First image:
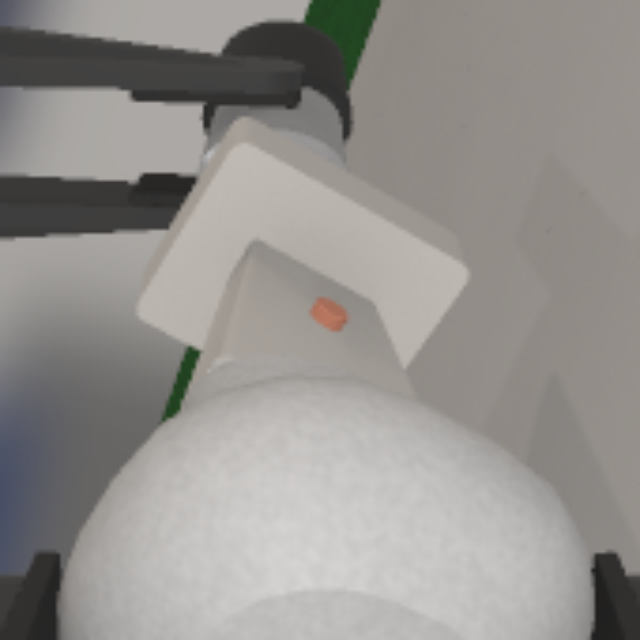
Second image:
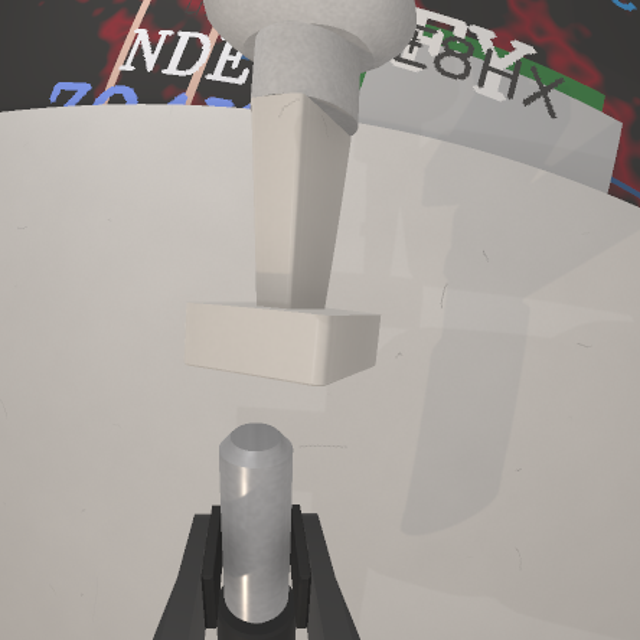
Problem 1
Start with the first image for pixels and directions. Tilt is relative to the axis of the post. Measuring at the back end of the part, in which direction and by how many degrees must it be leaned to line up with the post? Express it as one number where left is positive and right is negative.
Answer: +2°
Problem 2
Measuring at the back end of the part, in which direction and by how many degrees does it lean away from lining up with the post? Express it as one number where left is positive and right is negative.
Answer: -2°
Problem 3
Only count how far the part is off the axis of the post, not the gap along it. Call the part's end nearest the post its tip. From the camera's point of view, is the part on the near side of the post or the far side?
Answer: The far side.
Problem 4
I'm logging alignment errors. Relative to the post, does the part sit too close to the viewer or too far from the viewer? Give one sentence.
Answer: It sits too far from the viewer.
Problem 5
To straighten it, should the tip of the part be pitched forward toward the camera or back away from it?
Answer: The tip should be pitched back away from the camera.
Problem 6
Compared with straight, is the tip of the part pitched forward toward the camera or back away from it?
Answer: The tip is pitched forward toward the camera.
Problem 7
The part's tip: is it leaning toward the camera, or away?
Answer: toward
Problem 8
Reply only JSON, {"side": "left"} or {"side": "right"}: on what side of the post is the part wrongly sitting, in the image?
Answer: {"side": "right"}
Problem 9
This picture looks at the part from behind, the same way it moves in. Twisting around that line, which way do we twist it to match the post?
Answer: Counterclockwise.
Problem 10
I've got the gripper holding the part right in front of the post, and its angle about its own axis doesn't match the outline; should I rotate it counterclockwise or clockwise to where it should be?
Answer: Rotate it 28° counterclockwise.
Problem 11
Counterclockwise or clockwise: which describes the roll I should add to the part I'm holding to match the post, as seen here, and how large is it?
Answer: Counterclockwise, 28°.
